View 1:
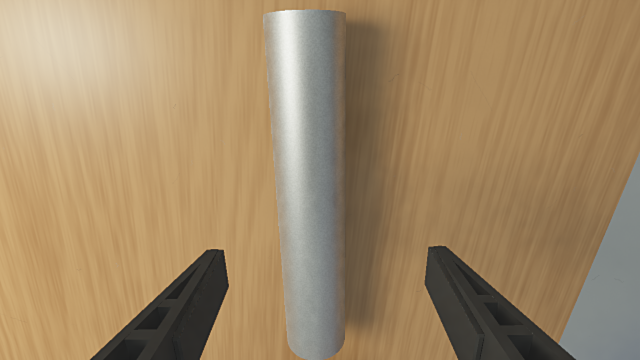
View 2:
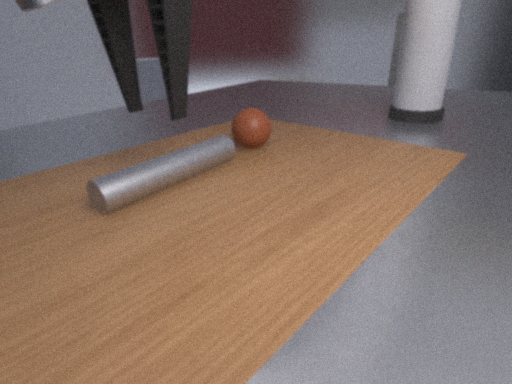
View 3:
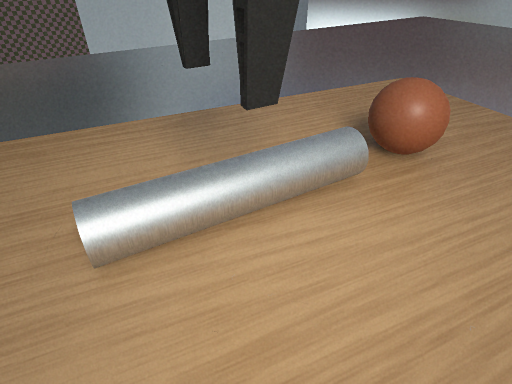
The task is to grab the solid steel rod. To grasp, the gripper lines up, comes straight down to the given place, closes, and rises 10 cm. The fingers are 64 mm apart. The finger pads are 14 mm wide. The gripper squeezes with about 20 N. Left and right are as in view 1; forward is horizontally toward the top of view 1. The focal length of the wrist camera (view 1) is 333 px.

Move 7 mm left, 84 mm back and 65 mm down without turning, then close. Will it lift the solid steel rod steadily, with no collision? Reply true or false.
false

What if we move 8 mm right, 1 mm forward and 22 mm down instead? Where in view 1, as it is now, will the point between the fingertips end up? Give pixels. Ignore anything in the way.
[345, 229]

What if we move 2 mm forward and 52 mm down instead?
[324, 195]

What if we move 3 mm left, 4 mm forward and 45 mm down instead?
[317, 197]

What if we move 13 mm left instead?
[286, 266]
